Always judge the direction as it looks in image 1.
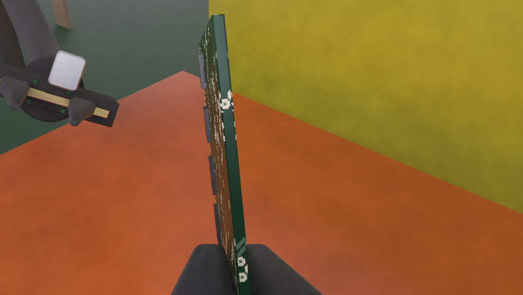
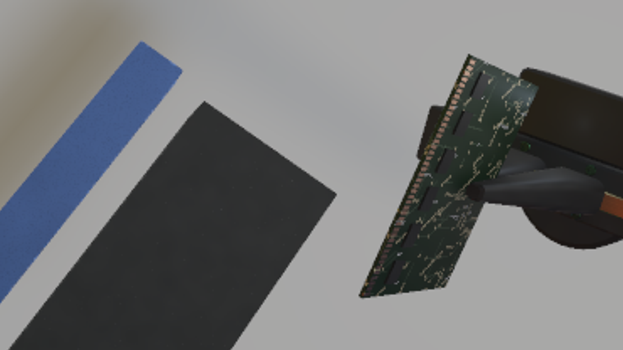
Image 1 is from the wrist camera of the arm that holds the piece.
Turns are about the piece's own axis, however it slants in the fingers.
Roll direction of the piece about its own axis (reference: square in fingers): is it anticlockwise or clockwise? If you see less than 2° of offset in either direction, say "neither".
anticlockwise
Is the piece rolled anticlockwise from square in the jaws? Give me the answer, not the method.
yes
